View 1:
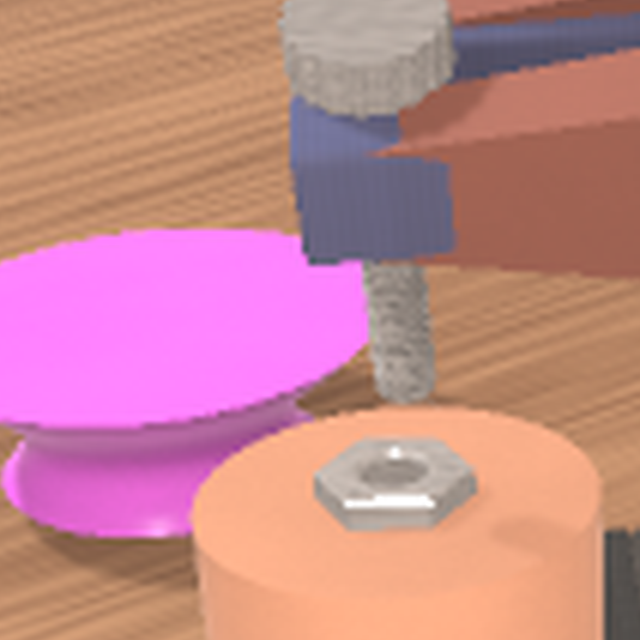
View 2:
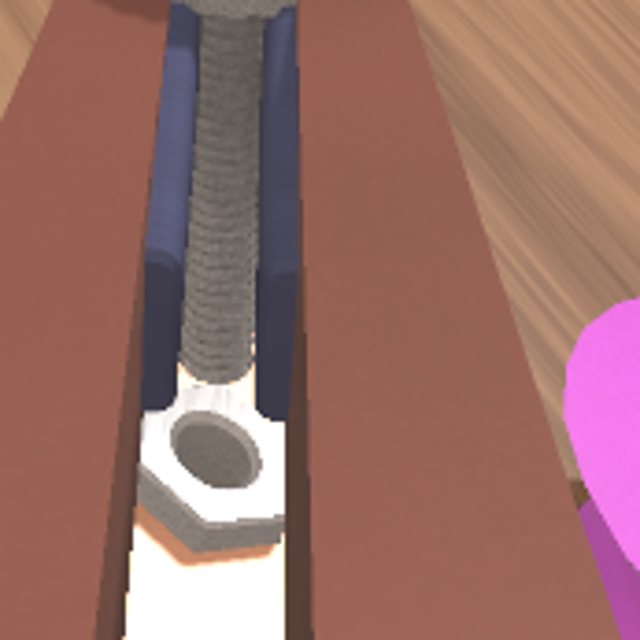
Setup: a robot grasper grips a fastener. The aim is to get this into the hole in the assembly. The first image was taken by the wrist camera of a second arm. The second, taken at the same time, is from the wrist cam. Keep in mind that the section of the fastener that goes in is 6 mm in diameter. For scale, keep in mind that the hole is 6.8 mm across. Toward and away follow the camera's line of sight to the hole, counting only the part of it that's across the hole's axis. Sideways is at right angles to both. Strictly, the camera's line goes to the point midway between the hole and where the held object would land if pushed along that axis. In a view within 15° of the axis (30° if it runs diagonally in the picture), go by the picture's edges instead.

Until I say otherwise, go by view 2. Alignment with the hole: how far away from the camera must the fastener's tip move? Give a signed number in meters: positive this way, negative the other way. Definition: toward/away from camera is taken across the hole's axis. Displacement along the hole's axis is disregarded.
0.0031
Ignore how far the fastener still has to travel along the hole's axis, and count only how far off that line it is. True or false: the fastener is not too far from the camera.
True
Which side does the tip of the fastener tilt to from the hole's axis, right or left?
right
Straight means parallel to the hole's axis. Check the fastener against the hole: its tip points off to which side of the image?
Right
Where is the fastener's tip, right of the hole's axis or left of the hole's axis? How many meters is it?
left, 0.0031 m
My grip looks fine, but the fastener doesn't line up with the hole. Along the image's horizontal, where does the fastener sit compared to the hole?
To the left of it.
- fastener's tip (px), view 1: [406, 383]
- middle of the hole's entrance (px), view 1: [393, 467]
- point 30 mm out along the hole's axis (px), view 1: [368, 180]
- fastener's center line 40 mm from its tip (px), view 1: [366, 32]
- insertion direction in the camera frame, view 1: [0.06, 0.84, 0.54]
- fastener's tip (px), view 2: [216, 360]
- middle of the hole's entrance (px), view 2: [216, 449]
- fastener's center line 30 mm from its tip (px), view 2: [231, 40]
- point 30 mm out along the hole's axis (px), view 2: [349, 177]
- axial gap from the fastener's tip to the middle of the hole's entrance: 0.0108 m
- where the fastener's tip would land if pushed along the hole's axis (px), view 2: [171, 455]
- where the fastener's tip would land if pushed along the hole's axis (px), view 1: [414, 484]
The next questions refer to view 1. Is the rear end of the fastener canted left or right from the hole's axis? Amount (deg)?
left, 1°
